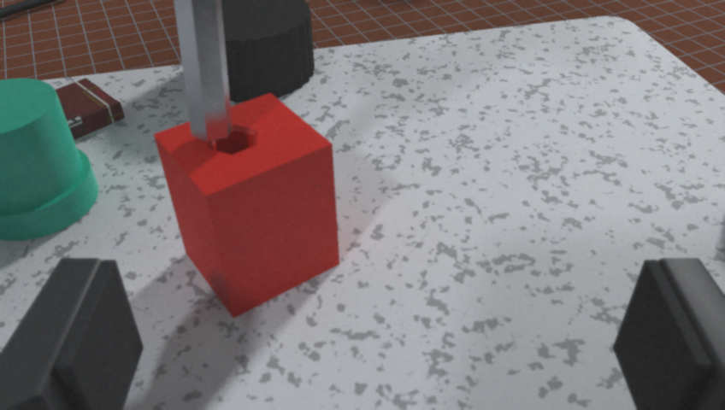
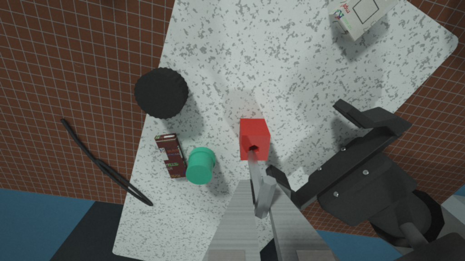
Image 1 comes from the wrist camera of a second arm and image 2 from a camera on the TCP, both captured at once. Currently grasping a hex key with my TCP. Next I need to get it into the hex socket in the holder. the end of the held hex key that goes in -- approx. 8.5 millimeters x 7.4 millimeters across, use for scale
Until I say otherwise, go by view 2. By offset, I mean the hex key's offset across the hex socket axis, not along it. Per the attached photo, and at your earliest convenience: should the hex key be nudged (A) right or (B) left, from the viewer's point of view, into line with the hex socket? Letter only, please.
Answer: A
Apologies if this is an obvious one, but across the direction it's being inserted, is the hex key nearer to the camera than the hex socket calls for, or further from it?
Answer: further
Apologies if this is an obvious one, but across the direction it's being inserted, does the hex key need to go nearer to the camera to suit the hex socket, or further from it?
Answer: nearer
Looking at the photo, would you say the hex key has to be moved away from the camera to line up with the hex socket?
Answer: No
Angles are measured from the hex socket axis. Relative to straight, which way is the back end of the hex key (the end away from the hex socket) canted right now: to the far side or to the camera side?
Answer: Camera side
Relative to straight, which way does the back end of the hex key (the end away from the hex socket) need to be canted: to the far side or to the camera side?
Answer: Far side
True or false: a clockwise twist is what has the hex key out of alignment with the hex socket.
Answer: True
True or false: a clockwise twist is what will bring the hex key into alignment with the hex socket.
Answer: False
